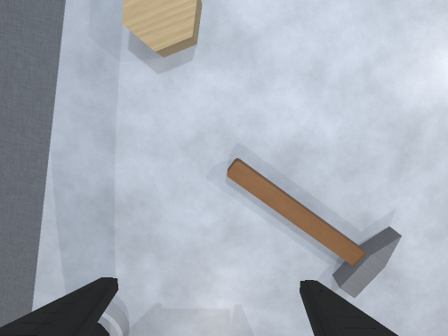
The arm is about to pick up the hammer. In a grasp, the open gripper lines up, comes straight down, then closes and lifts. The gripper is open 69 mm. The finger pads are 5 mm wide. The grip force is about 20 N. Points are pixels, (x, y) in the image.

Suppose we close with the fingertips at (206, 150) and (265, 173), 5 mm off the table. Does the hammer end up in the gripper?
No
